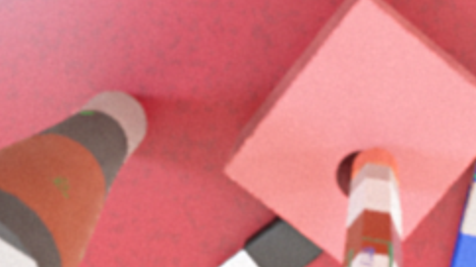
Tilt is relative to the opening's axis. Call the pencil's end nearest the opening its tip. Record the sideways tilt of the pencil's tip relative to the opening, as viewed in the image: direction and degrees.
Right, 2°
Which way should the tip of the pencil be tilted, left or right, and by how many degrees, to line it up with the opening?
Left, 2 degrees
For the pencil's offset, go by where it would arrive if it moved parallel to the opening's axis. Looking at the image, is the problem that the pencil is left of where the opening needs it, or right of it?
It's right of it.
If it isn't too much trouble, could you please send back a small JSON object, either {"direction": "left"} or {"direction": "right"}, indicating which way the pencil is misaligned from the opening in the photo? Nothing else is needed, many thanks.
{"direction": "right"}
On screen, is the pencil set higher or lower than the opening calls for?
higher
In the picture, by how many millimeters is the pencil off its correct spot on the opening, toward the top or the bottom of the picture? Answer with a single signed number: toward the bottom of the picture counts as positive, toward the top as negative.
-2.6 mm
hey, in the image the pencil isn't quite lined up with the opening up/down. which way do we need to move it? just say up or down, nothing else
down
